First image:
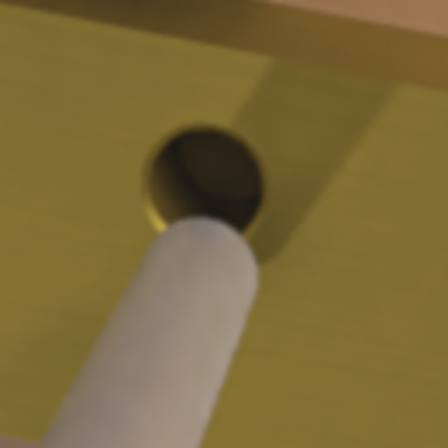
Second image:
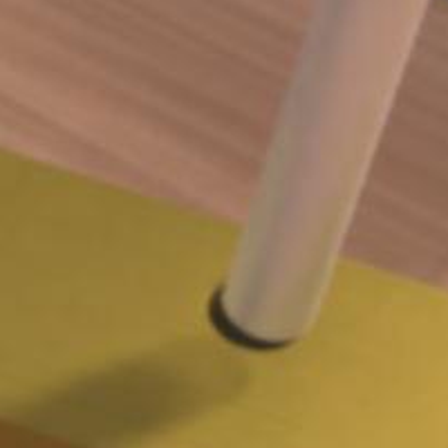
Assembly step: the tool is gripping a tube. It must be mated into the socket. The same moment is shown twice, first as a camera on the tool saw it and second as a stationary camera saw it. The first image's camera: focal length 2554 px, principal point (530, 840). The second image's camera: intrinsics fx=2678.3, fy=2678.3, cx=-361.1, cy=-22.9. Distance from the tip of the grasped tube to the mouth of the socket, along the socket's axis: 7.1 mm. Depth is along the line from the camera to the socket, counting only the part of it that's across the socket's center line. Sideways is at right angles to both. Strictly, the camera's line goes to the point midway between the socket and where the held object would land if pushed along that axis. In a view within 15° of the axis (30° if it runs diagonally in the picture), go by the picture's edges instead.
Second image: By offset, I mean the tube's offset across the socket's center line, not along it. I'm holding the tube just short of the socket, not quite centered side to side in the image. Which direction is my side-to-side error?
Rightward.
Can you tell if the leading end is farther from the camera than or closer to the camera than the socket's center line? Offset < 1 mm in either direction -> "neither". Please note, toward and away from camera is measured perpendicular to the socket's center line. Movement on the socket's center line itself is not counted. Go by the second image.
Closer
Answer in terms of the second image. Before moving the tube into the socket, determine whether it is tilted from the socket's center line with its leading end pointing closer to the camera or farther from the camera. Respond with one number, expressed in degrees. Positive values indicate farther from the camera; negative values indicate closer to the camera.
0
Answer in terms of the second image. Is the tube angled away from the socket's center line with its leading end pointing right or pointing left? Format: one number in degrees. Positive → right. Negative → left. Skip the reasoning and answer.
-1
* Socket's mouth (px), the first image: (205, 188)
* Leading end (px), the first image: (200, 275)
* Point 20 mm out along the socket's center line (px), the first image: (168, 247)
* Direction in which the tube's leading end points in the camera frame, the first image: [0.00, -0.45, 0.90]
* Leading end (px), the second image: (268, 304)
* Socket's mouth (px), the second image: (253, 311)
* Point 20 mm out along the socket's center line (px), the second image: (294, 174)
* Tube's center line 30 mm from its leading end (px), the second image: (341, 88)
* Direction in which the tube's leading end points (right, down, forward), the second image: [-0.06, 0.73, 0.69]
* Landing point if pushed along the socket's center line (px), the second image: (254, 351)
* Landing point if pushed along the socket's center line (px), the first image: (212, 253)
